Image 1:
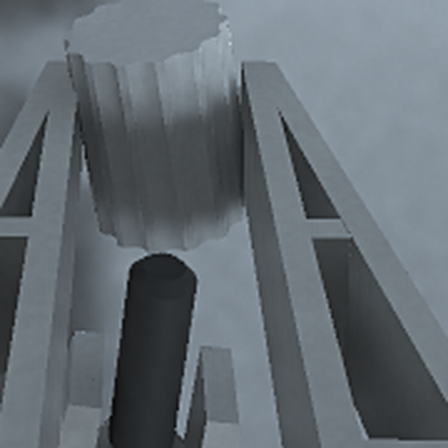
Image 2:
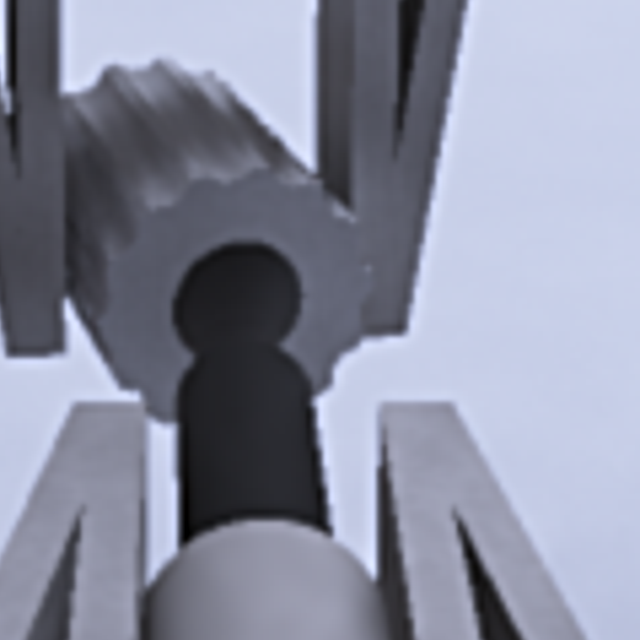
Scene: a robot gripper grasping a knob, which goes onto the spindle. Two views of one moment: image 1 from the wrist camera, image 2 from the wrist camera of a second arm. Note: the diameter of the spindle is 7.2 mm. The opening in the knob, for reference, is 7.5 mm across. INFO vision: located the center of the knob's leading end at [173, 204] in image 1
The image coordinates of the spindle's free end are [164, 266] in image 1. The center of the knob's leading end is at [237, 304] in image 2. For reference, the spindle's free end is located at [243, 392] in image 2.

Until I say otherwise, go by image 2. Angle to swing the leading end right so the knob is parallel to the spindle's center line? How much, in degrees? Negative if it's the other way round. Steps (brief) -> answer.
Leading end at [237, 304]
10 mm back along its center line: [188, 237]
If it were straight, that would be at [232, 234]
The difference has a component of 44.1 px left
At about 17.01 px/mm, that's 44.1 / 17.01 = 2.6 mm
Its tail end leans asin(2.6 / 10) = 15° that way, so its leading end points right
Answer: -15
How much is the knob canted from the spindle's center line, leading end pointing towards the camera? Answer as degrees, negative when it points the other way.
-1
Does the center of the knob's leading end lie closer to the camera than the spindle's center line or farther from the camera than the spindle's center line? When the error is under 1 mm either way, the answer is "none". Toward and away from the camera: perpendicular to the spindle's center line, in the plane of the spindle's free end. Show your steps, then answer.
Image 2: leading end at [237, 304], spindle at [243, 392]
Image 1: leading end at [173, 204], spindle at [164, 266]
Let g be the gap along the axis, d the offset away from image 2's camera, and s the offset to the right in image 2
s ≈ 0.0 mm
In image 2 it looks 4.7 mm out along the axis: 0.44 g - 0.9 d = 4.7
In image 1 it looks 5.9 mm out along the axis: 0.82 g + 0.58 d + 0.02 s = 5.9
Solving: g = 8.1 mm, d = -1.3 mm
Answer: closer
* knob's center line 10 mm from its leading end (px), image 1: [159, 116]
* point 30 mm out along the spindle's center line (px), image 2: [227, 182]
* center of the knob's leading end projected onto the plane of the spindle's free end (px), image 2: [242, 369]
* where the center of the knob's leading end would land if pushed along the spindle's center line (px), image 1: [164, 274]
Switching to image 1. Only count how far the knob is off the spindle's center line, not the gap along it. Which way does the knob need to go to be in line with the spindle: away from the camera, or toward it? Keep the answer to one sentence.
It needs to go away from the camera.
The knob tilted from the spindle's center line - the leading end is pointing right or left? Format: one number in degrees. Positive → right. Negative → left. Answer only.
15
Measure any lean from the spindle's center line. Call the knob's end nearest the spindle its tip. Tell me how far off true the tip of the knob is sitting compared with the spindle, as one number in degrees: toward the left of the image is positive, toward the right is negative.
-15°
